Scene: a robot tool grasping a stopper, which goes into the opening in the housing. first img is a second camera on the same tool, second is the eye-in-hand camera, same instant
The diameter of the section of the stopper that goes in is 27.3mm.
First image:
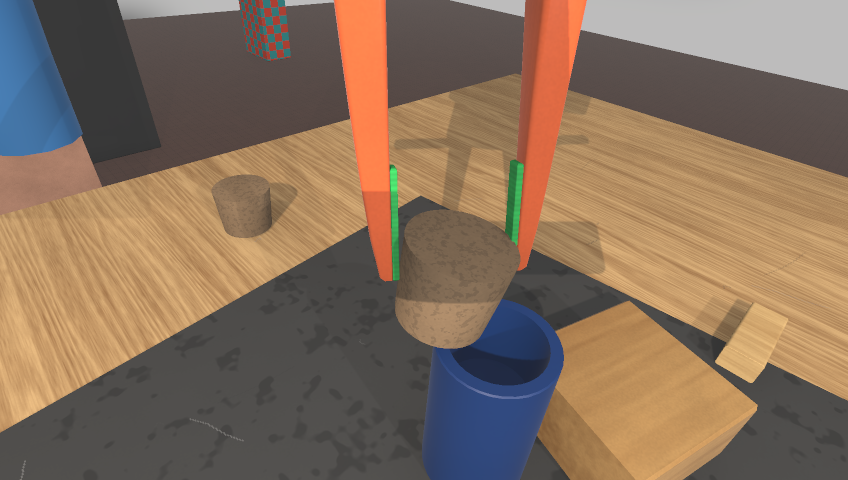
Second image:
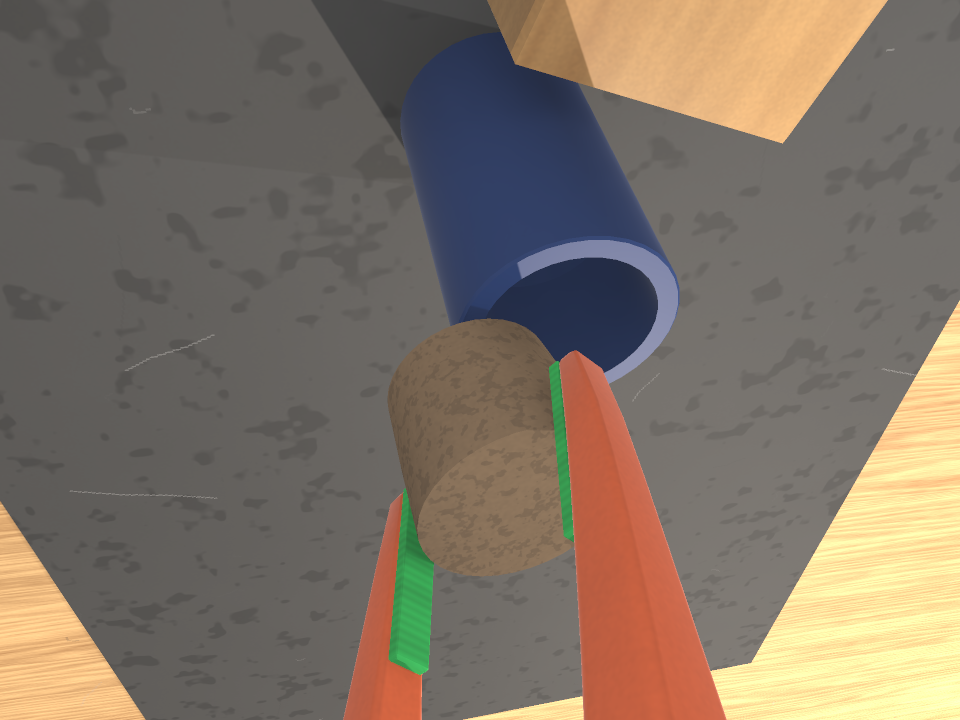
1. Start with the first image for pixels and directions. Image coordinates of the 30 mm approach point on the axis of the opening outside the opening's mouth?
(519, 254)

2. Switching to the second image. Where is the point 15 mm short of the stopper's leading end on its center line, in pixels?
(501, 456)

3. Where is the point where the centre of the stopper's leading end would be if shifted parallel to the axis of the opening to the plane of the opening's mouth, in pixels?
(464, 366)

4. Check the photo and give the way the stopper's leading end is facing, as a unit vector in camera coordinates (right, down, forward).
[-0.30, -0.64, 0.71]

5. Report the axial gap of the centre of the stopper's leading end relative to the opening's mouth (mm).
4

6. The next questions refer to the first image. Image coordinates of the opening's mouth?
(498, 341)

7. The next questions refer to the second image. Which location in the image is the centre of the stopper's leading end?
(469, 385)

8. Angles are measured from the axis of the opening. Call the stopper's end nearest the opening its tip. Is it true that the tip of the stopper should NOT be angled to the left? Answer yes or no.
yes

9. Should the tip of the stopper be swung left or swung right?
It should be swung right.

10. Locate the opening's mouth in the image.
(569, 327)

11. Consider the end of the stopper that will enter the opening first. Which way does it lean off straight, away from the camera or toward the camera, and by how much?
Away from the camera, 4.5°

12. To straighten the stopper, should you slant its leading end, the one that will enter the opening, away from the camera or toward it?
toward

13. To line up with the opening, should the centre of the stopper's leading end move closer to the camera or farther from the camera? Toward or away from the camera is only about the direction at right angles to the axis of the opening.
Closer

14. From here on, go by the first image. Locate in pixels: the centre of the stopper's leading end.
(440, 312)

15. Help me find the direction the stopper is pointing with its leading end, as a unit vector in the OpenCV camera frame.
[-0.21, 0.80, 0.57]

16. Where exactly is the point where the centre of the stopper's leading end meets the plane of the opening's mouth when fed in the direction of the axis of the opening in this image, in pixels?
(439, 322)

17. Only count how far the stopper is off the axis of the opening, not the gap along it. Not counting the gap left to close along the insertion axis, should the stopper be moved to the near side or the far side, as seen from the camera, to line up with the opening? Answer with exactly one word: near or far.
near

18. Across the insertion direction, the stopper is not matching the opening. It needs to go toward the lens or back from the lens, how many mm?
Toward the lens, 3 mm.
